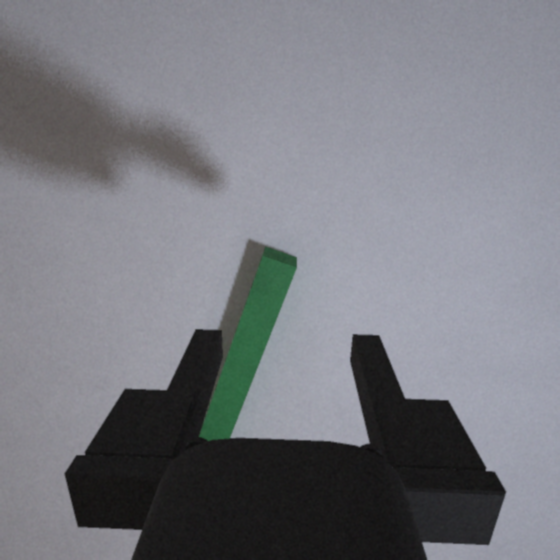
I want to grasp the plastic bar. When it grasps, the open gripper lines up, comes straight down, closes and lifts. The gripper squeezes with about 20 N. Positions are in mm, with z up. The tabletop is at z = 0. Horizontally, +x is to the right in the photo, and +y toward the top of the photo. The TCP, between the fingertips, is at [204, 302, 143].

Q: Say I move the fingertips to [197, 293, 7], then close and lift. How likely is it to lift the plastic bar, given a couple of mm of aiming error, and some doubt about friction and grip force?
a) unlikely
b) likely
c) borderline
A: c

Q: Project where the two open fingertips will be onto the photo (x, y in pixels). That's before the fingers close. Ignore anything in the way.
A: [246, 253] and [314, 255]

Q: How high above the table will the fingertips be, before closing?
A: 7 mm
